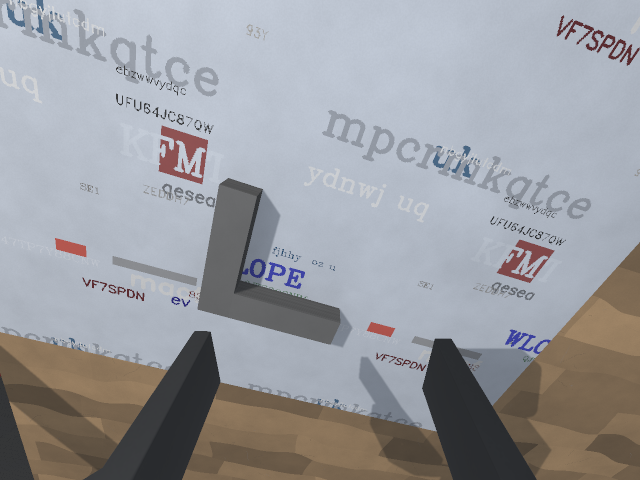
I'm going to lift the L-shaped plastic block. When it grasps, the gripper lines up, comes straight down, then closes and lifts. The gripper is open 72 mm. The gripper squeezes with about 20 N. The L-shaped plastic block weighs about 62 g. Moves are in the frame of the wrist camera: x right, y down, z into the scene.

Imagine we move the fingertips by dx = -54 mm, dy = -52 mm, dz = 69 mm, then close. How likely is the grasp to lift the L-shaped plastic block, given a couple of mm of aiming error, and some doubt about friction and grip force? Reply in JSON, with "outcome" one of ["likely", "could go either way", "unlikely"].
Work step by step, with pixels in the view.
Open fingertips: [166, 220] and [289, 223]
Their height above the table: 26 mm
Way in: clear.
Between the pads: nothing. They close 9 mm short of it.
Answer: {"outcome": "unlikely"}
